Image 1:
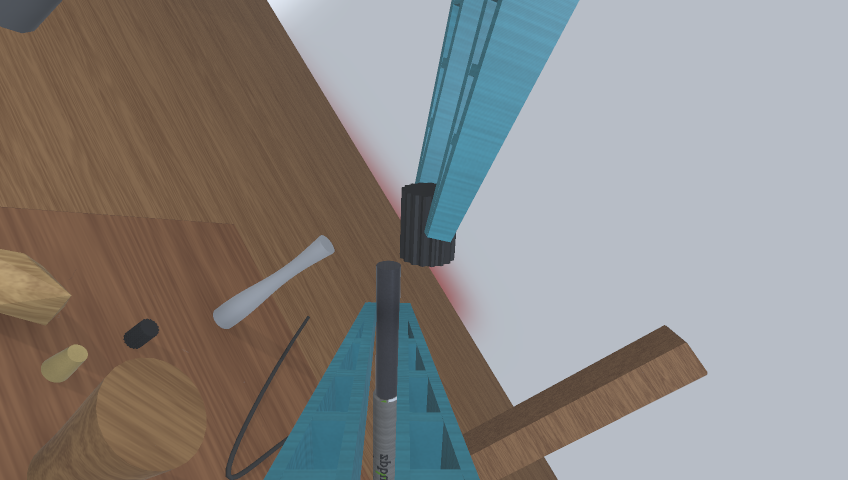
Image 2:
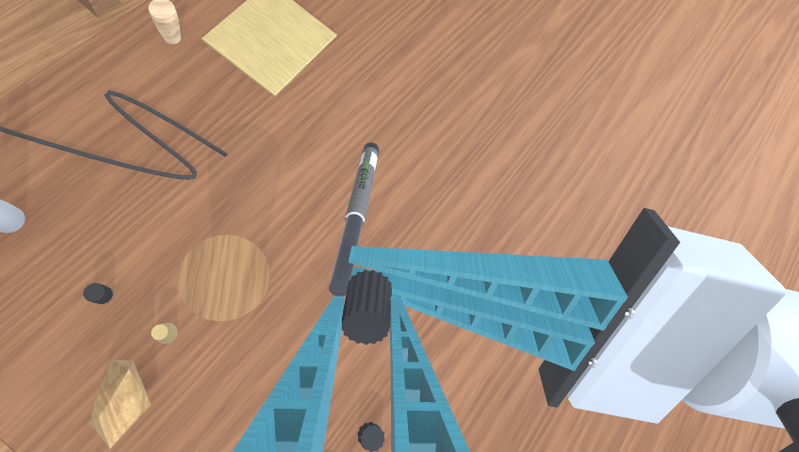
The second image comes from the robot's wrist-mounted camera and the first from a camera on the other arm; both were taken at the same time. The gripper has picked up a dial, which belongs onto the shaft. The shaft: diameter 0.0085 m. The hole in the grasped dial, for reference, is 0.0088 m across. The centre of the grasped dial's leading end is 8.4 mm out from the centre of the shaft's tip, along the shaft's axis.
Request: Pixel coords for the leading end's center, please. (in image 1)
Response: (427, 256)
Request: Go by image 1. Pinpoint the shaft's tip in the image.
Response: (388, 265)
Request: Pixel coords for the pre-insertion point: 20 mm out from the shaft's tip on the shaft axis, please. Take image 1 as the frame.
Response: (389, 209)
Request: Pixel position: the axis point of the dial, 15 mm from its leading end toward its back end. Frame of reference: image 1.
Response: (429, 210)
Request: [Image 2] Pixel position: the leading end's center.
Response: (370, 286)
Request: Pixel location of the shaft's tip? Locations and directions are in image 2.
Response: (338, 289)
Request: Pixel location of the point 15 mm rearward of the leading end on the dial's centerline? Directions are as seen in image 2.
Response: (366, 314)
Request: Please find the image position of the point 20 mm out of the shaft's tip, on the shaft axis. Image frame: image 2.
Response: (330, 324)
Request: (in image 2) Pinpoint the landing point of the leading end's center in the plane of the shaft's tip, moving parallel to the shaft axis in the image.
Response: (372, 273)
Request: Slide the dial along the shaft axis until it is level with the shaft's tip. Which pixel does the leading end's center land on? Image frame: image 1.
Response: (426, 280)
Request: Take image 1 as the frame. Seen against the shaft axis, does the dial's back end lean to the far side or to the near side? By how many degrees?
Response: 1° to the near side
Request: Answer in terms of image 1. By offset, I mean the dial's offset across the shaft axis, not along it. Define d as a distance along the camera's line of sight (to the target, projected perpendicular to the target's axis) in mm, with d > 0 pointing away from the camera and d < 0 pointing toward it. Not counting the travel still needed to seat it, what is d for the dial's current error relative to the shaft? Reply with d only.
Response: -12
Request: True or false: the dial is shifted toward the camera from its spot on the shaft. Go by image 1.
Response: True
